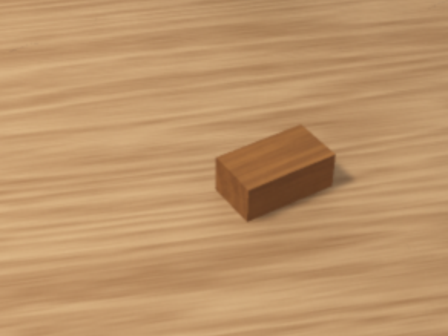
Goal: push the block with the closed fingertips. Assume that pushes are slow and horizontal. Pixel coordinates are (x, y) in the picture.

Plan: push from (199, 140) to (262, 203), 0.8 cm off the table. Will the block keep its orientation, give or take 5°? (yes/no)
no
